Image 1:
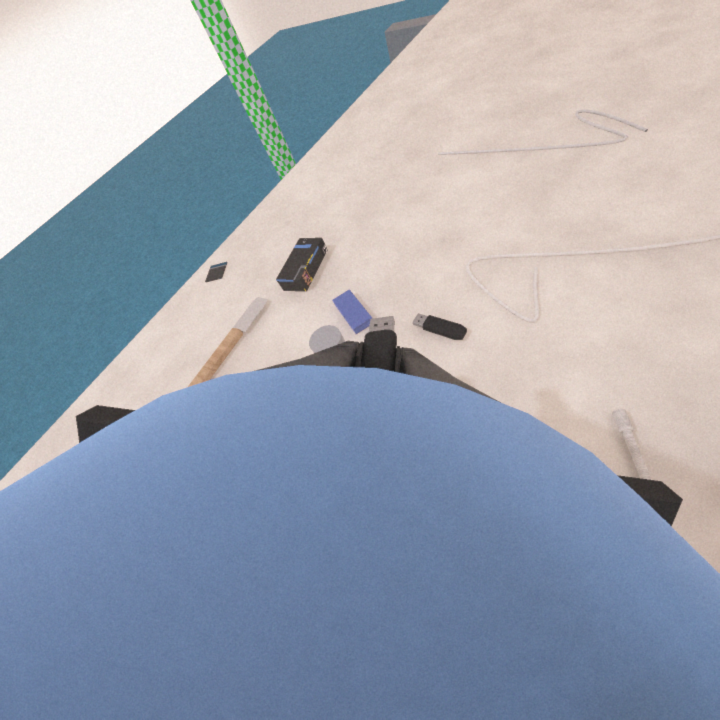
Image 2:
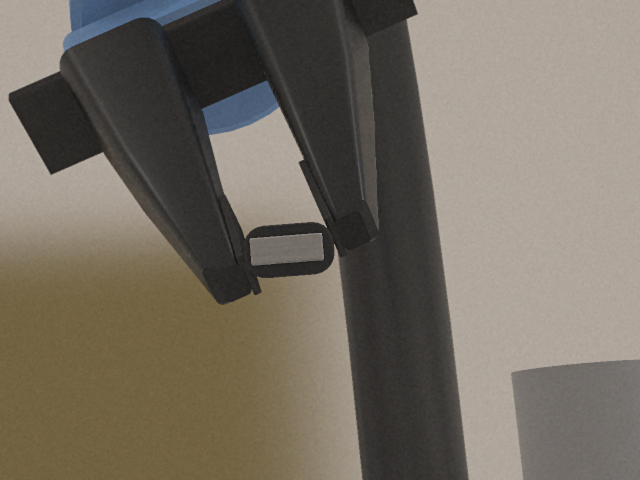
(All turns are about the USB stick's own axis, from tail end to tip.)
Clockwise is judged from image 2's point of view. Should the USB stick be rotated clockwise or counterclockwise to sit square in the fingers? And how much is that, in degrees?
Counterclockwise, 19°

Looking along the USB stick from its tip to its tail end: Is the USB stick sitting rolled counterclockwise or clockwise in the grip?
Clockwise

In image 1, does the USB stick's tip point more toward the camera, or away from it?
Away

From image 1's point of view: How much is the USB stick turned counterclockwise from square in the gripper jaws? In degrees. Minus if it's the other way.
19

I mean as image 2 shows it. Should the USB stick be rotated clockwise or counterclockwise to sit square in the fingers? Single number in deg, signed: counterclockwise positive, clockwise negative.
19
